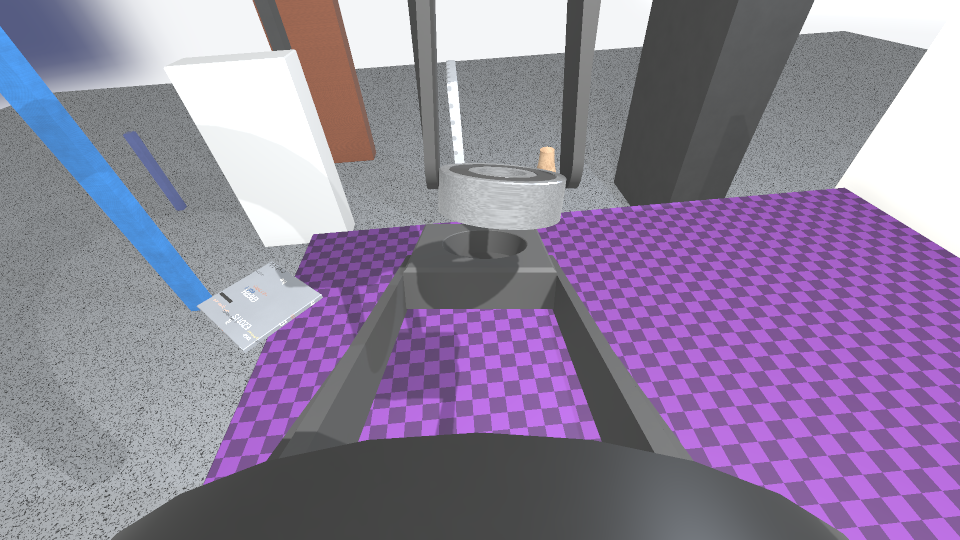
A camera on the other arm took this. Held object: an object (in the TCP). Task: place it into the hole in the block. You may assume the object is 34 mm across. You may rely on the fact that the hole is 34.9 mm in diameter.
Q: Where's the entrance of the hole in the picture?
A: (484, 242)

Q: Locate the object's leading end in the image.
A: (499, 211)

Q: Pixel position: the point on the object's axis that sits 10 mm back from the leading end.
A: (502, 175)

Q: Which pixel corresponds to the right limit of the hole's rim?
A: (526, 243)

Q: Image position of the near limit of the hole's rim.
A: (483, 258)

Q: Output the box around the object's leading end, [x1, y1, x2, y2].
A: [438, 198, 560, 229]

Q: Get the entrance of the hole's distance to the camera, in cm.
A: 15.2 cm

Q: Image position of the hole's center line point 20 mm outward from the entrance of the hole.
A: (484, 194)

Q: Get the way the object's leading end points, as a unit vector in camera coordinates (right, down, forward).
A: [-0.07, 0.92, 0.39]

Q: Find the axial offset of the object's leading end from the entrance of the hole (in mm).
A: 25

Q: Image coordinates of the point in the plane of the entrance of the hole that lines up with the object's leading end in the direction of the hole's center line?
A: (497, 289)

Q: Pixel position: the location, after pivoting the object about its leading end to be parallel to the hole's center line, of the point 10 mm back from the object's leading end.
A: (499, 175)

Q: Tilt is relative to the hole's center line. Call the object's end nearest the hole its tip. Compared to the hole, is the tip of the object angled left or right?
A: Left.

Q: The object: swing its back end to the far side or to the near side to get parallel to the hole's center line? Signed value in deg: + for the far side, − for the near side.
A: -1

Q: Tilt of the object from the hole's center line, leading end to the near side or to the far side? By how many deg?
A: 1° to the near side

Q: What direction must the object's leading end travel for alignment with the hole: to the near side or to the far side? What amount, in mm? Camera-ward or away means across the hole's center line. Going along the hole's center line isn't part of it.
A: 43 mm to the far side

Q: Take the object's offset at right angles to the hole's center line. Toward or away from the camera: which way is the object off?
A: Toward the camera
